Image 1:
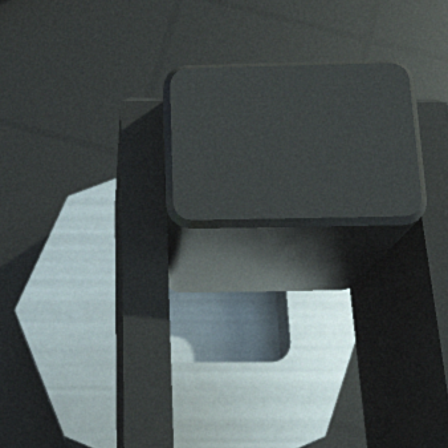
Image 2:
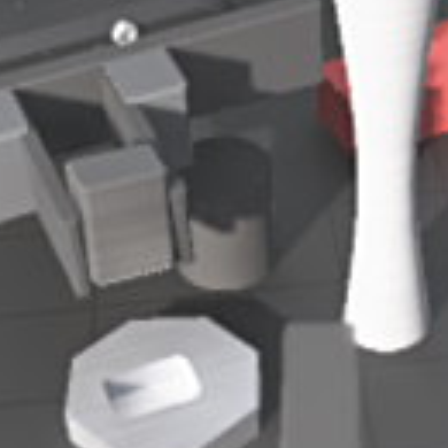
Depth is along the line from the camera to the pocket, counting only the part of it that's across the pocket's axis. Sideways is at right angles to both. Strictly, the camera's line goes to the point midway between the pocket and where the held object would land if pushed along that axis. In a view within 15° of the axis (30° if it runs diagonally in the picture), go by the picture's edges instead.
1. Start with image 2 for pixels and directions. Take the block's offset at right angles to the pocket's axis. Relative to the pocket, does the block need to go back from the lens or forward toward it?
Forward toward the lens, 2.3 mm.
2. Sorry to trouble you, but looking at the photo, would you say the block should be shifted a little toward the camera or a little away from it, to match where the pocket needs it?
toward
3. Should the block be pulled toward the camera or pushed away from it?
pulled
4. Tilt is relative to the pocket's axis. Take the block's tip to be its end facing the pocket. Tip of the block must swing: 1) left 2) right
2
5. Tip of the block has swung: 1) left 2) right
1
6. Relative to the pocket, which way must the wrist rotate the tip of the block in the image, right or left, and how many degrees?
Right, 2 degrees
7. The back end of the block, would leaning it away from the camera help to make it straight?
No
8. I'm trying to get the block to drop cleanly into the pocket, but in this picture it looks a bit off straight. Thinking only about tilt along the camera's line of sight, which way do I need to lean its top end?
Toward the camera
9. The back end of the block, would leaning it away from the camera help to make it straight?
No
